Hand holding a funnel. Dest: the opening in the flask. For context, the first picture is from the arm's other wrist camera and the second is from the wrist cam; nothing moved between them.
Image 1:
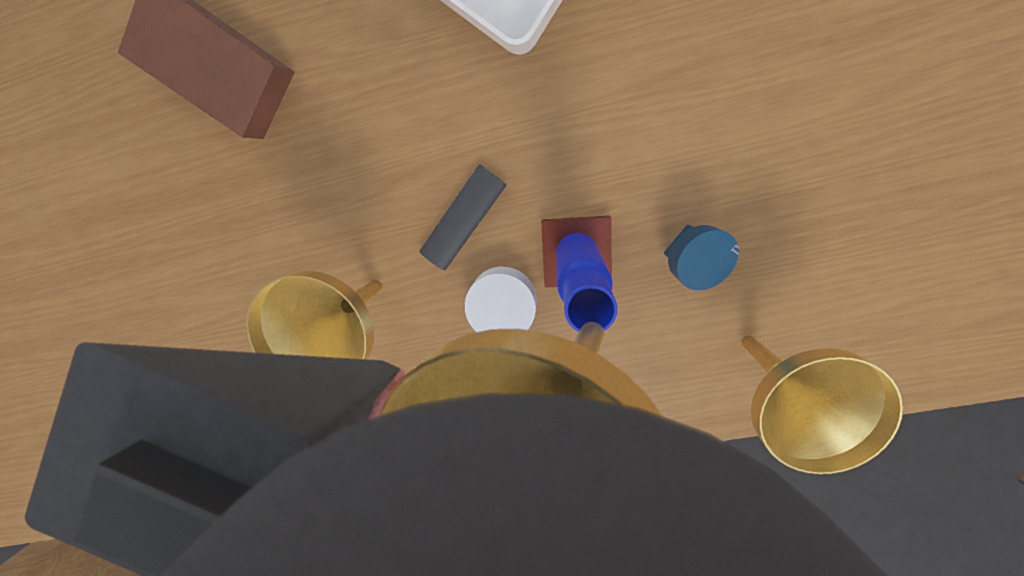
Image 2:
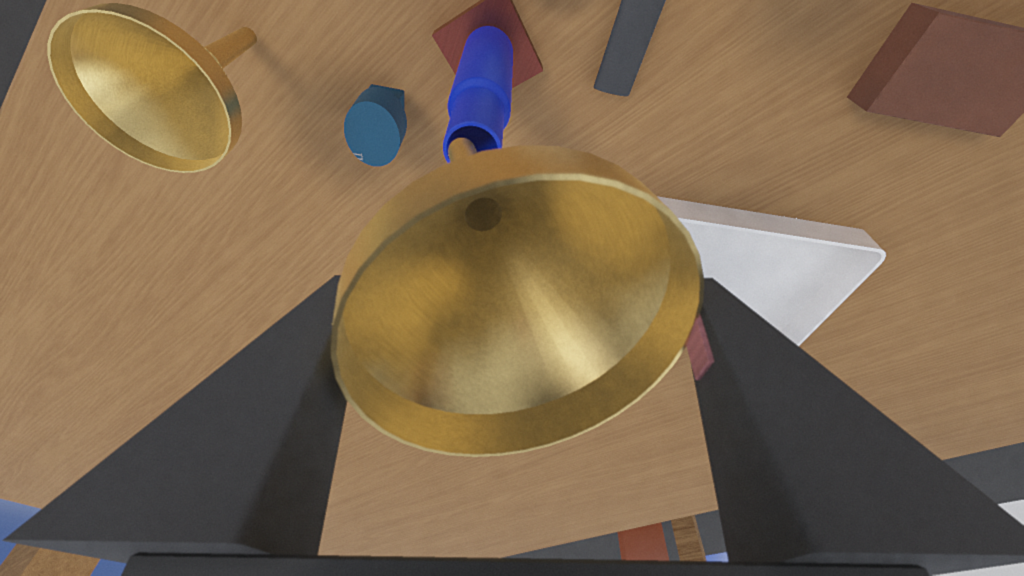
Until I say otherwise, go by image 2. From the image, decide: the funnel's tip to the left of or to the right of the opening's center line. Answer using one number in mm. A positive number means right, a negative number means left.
-3.5
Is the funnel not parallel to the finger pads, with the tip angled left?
yes
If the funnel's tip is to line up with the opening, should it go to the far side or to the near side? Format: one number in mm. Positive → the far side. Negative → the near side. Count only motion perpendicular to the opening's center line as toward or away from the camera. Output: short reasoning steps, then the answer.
Image 2: tip at [461, 151], opening at [472, 150]
Image 1: tip at [592, 333], opening at [590, 310]
Let g be the gap along the axis, d the offset away from image 2's camera, and s the offset to the right in image 2
s ≈ -3.5 mm
In image 2 it looks 0.8 mm out along the axis: 0.46 g + 0.89 d + 0.02 s = 0.8
In image 1 it looks 8.4 mm out along the axis: 0.34 g - 0.55 d - 0.76 s = 8.4
Solving: g = 10.1 mm, d = -4.2 mm
Answer: +4.2
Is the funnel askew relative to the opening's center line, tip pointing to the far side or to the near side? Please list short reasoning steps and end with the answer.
Tip at [461, 151]
50 mm back along its center line: [488, 227]
If it were straight, that would be at [441, 247]
The difference has a component of 24.4 px to the near side
At about 3.26 px/mm, that's 24.4 / 3.26 = 7.5 mm
Its rear end leans asin(7.5 / 50) = 9° that way, so its tip points to the far side
Answer: far side
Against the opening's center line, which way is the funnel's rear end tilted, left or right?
right
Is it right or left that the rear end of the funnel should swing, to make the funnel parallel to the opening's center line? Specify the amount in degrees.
left, 11°
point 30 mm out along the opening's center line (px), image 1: [598, 340]
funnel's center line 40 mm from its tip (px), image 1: [569, 381]
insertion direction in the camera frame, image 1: [0.09, -0.28, 0.96]
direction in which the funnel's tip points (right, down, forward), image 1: [0.34, -0.26, 0.91]
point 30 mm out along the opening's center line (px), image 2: [464, 197]
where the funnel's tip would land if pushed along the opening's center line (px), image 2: [464, 137]
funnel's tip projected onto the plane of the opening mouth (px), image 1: [590, 323]
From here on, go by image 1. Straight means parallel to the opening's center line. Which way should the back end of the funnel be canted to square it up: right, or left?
It should be canted right.
